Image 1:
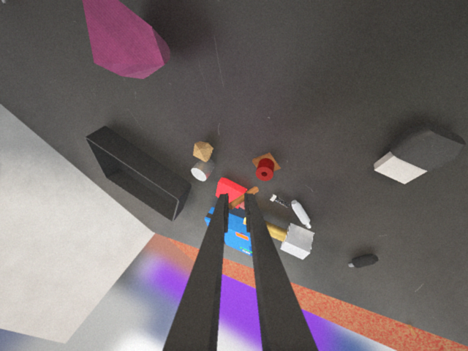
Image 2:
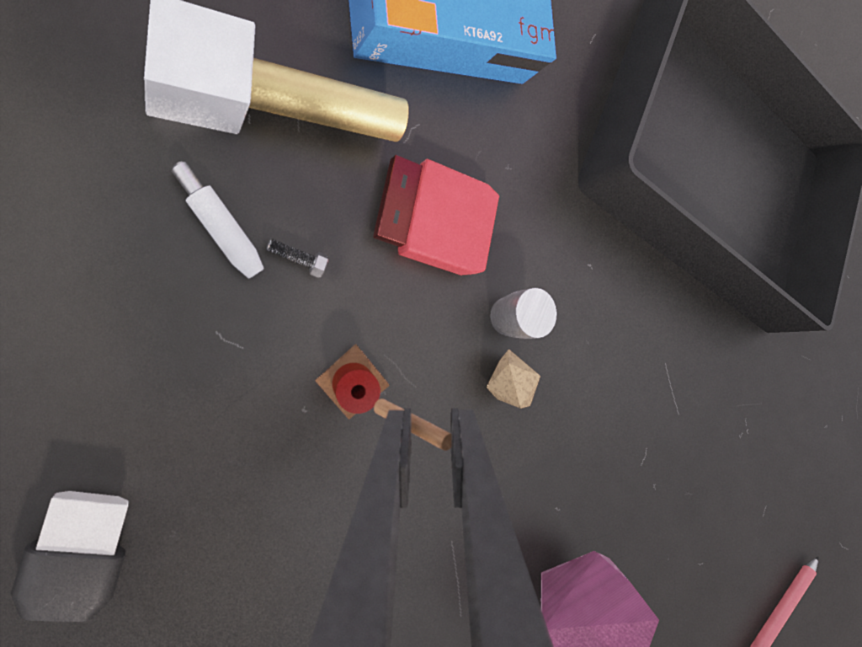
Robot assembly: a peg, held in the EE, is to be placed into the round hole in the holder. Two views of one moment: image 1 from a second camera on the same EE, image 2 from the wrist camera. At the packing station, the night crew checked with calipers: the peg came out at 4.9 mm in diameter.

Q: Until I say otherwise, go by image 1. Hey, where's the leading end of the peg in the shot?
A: (256, 189)

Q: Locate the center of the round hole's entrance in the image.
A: (264, 174)

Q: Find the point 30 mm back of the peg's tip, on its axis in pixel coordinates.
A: (230, 206)

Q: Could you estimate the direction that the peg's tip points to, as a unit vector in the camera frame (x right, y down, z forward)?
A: [0.68, -0.34, 0.65]

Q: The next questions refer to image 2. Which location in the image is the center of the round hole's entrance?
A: (358, 391)

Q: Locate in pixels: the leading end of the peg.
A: (380, 406)

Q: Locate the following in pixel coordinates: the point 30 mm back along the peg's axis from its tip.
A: (447, 442)

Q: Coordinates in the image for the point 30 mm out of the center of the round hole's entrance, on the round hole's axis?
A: (372, 414)

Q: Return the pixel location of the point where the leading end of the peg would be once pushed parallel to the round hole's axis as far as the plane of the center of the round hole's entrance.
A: (369, 391)

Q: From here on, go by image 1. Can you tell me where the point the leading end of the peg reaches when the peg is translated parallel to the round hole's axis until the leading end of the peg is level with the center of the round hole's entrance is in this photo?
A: (259, 173)

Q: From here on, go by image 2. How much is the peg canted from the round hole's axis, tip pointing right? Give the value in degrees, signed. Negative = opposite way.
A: -28

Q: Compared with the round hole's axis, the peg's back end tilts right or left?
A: right

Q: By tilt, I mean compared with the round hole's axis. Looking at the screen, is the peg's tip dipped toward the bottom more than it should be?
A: No

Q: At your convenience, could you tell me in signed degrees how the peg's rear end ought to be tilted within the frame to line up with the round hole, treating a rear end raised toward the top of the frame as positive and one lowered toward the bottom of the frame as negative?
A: +8°

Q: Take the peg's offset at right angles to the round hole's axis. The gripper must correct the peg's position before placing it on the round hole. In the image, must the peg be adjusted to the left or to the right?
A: To the left

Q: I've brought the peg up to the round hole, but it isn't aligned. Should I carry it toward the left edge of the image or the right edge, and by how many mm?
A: The left edge, 4 mm
